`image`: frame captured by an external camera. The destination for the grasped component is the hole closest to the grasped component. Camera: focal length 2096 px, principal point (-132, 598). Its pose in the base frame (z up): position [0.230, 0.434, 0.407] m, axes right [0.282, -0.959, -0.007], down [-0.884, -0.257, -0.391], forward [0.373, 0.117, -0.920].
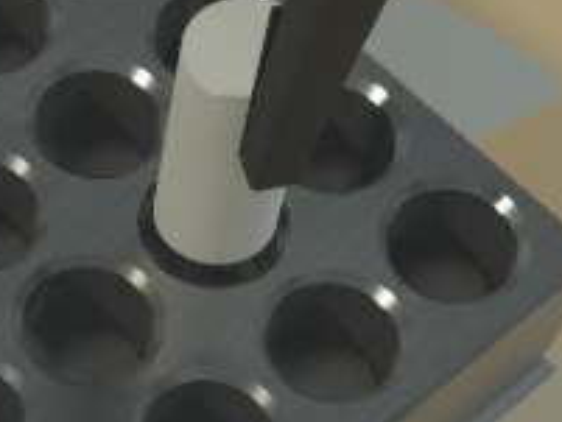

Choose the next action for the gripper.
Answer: It's lined up and straight, so guide it straight in.

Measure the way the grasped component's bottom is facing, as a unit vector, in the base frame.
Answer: [-0.03, -0.02, -1.00]

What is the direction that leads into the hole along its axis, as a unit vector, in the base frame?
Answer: [0.00, 0.00, -1.00]

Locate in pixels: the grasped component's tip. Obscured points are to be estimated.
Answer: (214, 215)

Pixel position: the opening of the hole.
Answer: (213, 223)

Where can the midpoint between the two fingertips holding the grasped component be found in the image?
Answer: (243, 96)

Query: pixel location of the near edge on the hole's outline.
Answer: (199, 278)

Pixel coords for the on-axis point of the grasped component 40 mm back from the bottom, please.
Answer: (242, 86)

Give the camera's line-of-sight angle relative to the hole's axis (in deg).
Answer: 34°

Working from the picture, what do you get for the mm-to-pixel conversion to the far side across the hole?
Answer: 4.2

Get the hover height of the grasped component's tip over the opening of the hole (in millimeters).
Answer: 2 mm

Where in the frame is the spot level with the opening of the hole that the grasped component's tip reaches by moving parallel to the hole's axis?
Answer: (212, 221)

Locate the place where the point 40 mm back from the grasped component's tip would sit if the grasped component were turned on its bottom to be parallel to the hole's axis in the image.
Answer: (246, 93)
